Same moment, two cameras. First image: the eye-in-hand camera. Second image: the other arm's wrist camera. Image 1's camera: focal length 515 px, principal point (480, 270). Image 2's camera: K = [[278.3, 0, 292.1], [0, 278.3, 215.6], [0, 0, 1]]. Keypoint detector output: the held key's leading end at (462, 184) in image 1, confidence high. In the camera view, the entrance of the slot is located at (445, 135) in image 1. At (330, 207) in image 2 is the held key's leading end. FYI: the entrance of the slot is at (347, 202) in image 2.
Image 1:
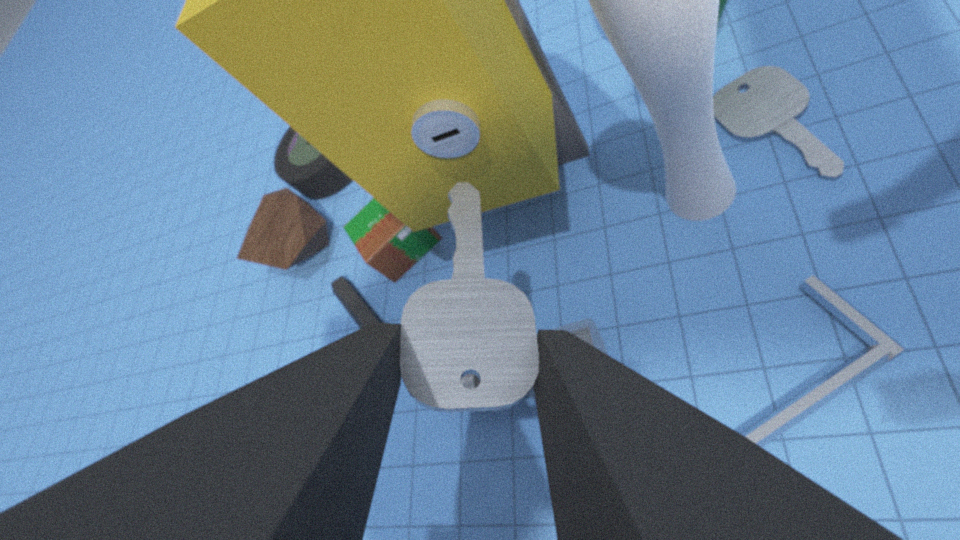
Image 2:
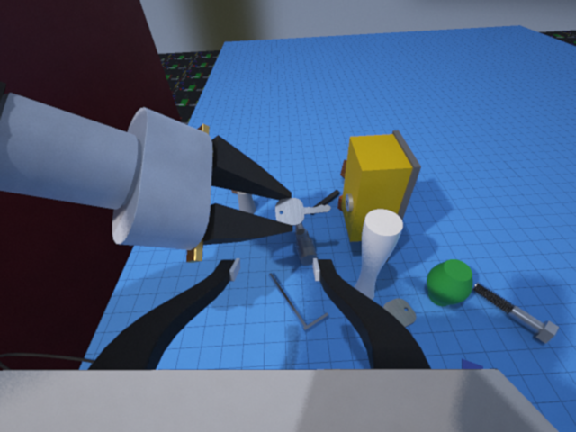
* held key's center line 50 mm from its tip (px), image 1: (470, 389)
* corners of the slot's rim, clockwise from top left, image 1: (430, 137), (456, 127), (461, 133), (434, 142)
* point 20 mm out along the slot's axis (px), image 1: (442, 197)
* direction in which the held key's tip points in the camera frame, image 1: [-0.05, -0.87, 0.48]
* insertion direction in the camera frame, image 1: [0.00, -0.88, 0.47]
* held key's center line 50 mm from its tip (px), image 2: (279, 213)
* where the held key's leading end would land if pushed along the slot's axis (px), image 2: (348, 206)
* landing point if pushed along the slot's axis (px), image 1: (464, 129)
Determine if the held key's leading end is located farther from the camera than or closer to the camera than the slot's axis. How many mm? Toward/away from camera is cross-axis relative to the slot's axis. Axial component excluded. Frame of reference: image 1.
closer, 3 mm
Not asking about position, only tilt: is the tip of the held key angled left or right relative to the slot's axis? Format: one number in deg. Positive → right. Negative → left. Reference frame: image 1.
-3
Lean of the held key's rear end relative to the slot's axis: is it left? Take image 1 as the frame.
no
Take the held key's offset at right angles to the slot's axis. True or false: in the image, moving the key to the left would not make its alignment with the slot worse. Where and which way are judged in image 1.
True
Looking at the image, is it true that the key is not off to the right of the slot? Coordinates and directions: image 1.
No
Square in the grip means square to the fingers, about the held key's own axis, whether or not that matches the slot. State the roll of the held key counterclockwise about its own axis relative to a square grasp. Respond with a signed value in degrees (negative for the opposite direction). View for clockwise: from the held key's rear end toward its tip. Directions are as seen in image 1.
0
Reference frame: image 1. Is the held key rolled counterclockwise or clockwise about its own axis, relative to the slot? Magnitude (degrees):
clockwise, 29°
